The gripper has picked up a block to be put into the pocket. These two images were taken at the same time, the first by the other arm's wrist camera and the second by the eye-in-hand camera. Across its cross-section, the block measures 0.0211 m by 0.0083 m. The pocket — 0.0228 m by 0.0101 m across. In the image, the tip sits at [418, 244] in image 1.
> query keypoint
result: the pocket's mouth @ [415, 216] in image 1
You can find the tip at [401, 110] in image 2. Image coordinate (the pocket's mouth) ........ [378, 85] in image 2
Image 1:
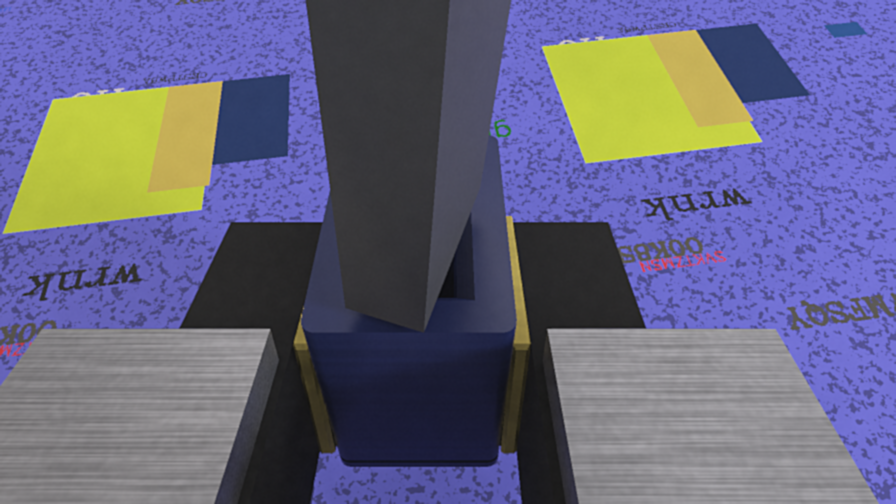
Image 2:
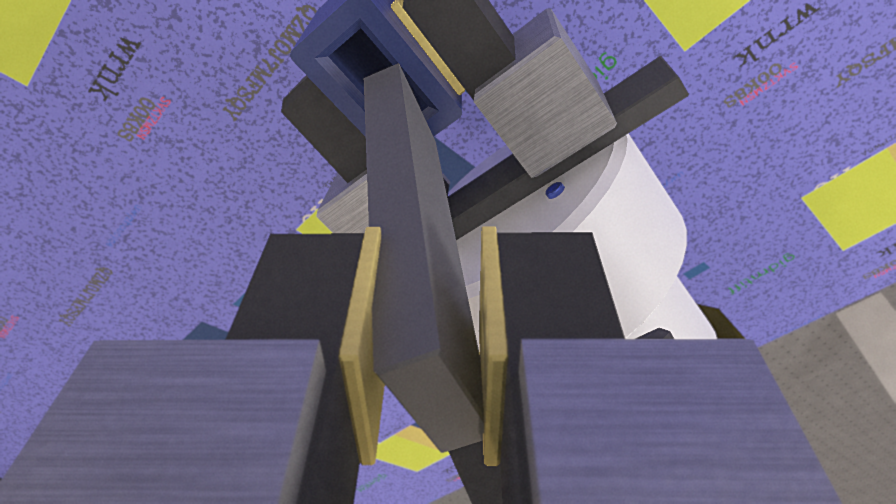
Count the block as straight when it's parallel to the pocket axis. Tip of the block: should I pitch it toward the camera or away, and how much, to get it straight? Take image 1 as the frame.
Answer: Toward, 8°
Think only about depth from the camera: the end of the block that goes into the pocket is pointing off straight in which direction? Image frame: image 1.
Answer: Away from the camera
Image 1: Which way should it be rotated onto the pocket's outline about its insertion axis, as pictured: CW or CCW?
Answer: CCW
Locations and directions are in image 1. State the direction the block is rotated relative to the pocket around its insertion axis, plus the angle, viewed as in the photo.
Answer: clockwise, 17°
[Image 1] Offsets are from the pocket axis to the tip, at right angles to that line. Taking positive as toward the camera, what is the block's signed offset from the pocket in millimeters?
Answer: +7.1 mm
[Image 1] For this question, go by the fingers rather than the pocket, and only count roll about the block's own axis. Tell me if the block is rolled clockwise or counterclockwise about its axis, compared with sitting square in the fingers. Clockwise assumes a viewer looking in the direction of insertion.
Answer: Counterclockwise
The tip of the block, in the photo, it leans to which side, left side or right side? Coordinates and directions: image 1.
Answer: left
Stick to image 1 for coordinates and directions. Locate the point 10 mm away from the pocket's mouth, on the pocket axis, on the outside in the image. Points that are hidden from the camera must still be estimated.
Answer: [411, 148]
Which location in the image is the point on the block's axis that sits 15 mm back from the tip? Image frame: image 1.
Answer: [423, 143]
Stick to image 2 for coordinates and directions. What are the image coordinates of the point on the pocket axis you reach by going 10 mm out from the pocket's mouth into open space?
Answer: [373, 103]
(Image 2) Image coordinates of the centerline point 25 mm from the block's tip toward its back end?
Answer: [409, 171]
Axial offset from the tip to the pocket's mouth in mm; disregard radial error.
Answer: 2.1 mm
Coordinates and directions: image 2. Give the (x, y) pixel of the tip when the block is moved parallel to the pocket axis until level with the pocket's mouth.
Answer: [401, 106]
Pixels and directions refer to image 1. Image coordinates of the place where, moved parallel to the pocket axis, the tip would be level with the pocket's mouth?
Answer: [419, 257]
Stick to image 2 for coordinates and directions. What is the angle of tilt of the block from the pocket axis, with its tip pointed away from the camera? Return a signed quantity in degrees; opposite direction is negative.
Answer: -1
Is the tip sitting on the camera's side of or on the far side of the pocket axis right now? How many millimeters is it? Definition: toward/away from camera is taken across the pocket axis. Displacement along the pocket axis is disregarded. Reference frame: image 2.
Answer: 3.6 mm to the far side
